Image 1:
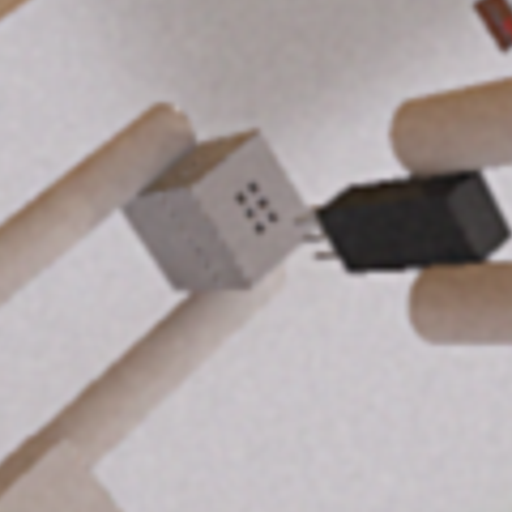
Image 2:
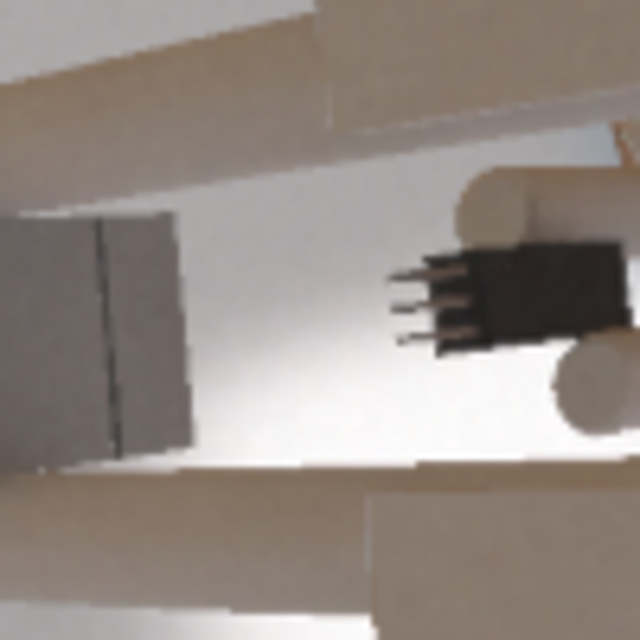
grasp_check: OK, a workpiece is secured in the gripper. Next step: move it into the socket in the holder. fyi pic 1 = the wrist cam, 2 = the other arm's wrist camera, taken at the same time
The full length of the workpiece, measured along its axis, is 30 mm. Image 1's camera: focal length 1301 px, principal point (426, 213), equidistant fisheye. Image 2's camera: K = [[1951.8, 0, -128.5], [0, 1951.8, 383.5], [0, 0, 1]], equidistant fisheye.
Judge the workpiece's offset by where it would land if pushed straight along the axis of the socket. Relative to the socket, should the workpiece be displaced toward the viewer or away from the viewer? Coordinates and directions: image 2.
Away from the viewer

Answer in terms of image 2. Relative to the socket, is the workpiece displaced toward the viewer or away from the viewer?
Toward the viewer
